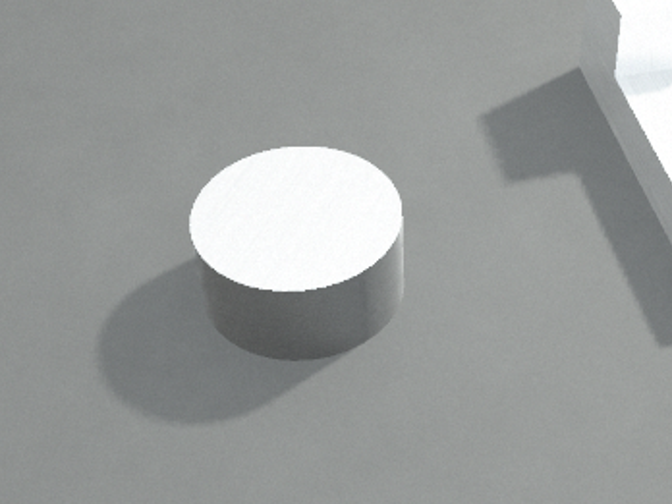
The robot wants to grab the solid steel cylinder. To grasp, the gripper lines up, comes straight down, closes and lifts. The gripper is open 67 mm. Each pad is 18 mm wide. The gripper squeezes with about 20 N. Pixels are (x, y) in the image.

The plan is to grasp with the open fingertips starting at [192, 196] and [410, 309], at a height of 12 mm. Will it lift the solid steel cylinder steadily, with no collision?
Yes.
